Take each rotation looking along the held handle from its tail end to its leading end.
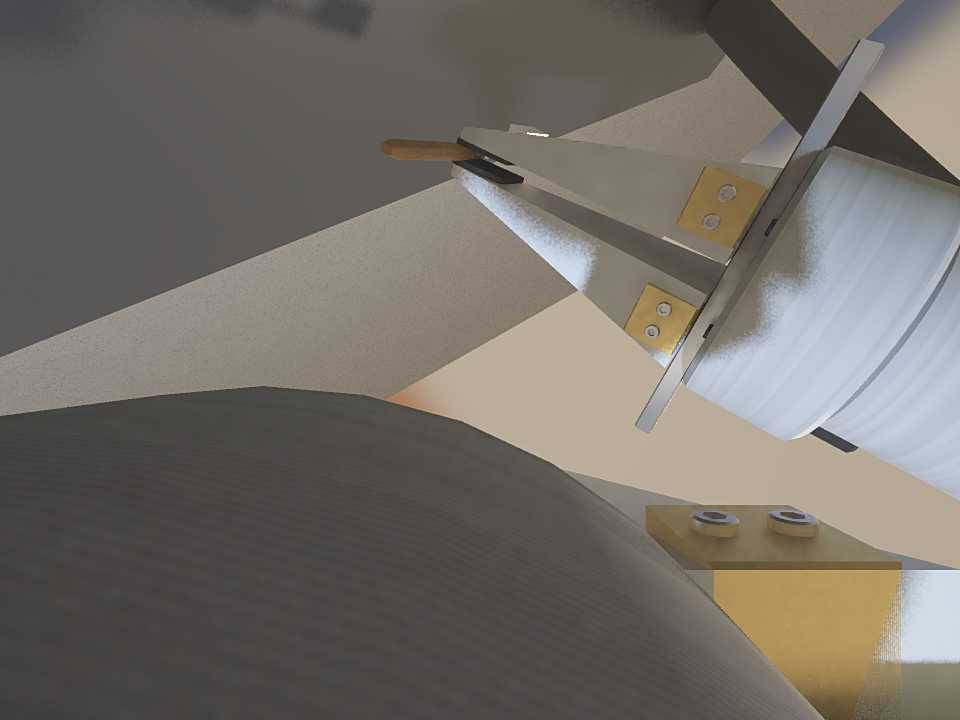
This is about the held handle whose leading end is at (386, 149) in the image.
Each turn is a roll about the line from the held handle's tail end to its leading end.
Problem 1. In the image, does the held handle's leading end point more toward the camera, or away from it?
Toward
